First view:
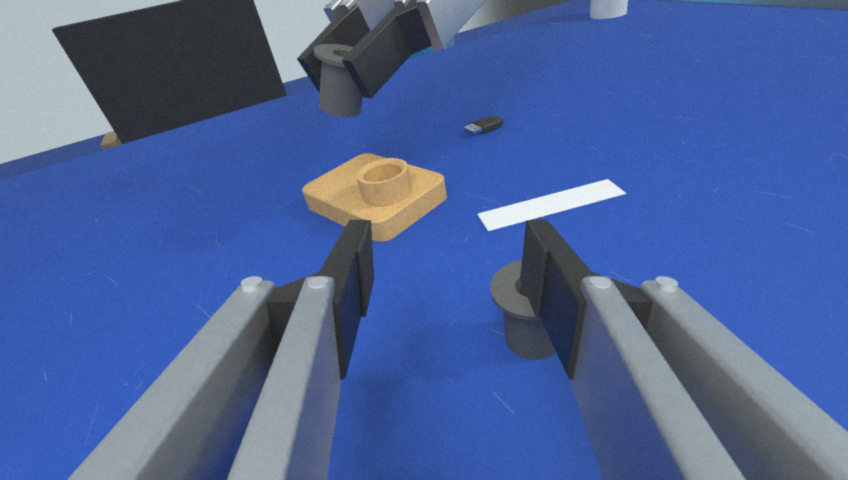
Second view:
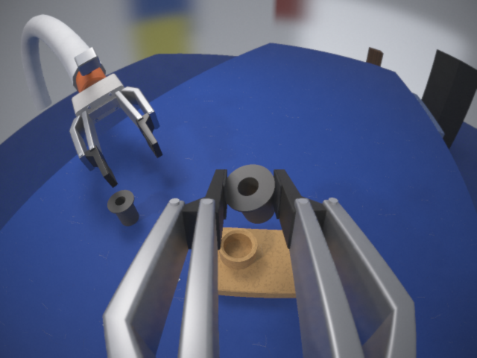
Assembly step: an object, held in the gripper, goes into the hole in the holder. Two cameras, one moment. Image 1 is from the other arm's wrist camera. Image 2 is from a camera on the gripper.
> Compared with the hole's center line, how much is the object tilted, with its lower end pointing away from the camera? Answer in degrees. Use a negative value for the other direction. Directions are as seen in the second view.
13
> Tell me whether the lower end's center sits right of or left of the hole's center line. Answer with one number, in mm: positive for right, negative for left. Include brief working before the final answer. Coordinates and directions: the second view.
Lower end at (259, 208), hole at (237, 244)
Gap along the axis ≈ 39.9 mm
Pushed straight in, it lands at (255, 237)
Its miss has a component of 17.5 px right
Scale that way ≈ 1.2 px/mm
Offset = 17.5 / 1.2 = 14.6 mm
So: 14.6
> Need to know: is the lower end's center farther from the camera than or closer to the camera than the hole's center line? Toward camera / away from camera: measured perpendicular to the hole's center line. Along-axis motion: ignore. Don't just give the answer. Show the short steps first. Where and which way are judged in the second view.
The second view: lower end at (259, 208), hole at (237, 244)
The first view: lower end at (340, 108), hole at (381, 170)
Let g be the gap along the axis, d the offset away from the second view's camera, and s the offset to the right in the second view
s ≈ 14.5 mm
In the second view it looks 24.9 mm out along the axis: 0.49 g + 0.87 d - 0.07 s = 24.9
In the first view it looks 39.2 mm out along the axis: 0.9 g - 0.26 d + 0.35 s = 39.2
Solving: g = 40.0 mm, d = 7.3 mm
So: farther
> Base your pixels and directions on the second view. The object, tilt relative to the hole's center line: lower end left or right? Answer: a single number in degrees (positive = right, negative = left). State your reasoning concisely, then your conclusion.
Lower end at (259, 208)
30 mm back along its center line: (248, 186)
If it were straight, that would be at (262, 176)
The difference has a component of 14.0 px left
At about 1.68 px/mm, that's 14.0 / 1.68 = 8.3 mm
Its upper end leans asin(8.3 / 30) = 16° that way, so its lower end points right
So: 16
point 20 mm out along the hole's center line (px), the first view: (374, 139)
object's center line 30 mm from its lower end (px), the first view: (345, 53)
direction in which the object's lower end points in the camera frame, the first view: [-0.20, 0.77, 0.60]
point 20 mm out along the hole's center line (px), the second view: (237, 231)
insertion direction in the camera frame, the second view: [0.00, 0.72, 0.69]
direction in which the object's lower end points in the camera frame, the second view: [0.29, 0.53, 0.79]
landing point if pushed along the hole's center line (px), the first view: (358, 170)
